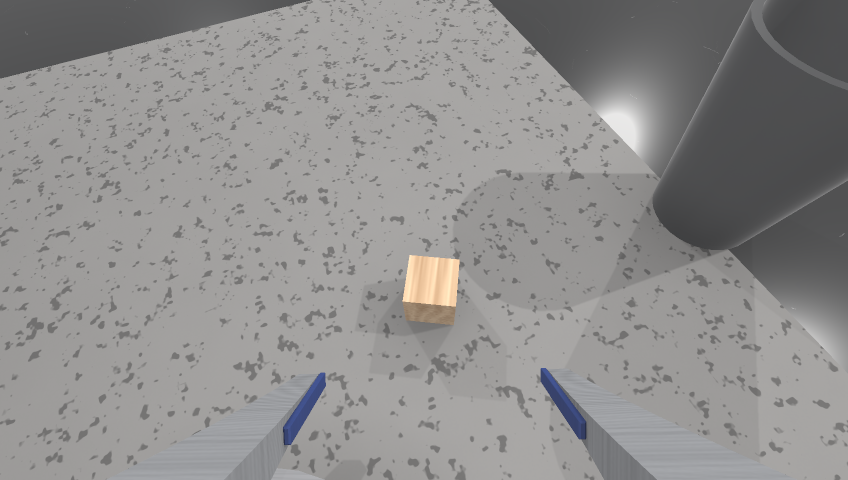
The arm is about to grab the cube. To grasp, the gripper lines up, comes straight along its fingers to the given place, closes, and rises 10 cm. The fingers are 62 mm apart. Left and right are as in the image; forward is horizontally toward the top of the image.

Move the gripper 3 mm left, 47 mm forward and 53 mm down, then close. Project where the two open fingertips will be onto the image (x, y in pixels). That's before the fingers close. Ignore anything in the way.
(358, 299) and (493, 296)

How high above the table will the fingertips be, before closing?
10 mm

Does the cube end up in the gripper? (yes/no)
yes

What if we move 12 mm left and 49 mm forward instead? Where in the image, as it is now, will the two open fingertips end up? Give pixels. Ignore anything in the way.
(309, 236) and (485, 231)

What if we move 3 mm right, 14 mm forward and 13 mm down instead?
(347, 345) and (532, 341)
